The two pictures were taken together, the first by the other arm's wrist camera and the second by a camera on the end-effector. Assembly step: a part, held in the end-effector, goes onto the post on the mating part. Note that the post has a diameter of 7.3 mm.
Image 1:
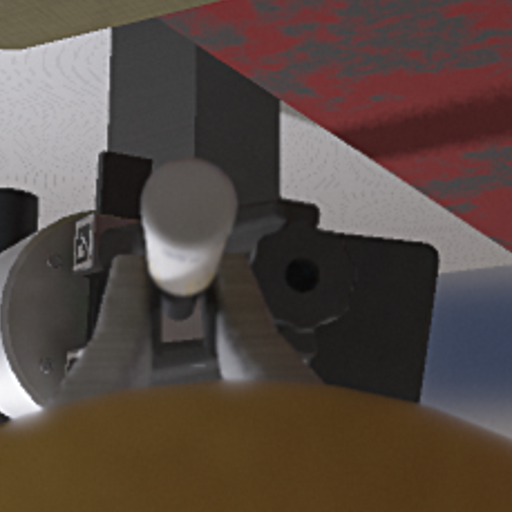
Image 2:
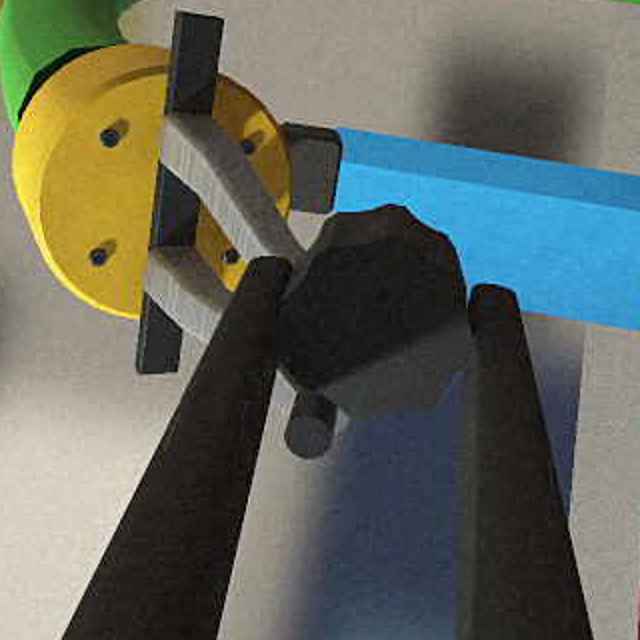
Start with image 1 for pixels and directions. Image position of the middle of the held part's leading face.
(302, 275)

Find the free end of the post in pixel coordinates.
(178, 303)

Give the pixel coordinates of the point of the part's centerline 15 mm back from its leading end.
(293, 283)

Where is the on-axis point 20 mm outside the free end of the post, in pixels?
(177, 314)

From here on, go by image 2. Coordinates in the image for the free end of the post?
(308, 437)

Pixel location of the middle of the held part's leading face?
(378, 284)

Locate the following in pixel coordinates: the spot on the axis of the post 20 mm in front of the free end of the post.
(288, 519)

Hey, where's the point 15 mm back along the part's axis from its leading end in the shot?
(376, 325)

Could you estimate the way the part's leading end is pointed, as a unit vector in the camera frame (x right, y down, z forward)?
[0.06, -0.26, 0.96]

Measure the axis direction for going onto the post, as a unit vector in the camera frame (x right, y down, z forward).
[0.09, -0.26, 0.96]

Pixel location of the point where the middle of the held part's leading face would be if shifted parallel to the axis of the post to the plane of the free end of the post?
(378, 282)

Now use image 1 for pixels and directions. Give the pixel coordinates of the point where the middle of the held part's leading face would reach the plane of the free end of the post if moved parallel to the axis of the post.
(303, 274)

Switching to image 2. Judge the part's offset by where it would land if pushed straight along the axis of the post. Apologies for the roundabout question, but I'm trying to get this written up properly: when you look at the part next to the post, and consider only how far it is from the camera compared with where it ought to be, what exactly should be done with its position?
Move it farther from the camera

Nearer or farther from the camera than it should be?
nearer

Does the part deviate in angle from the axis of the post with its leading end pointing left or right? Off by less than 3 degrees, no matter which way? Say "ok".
ok
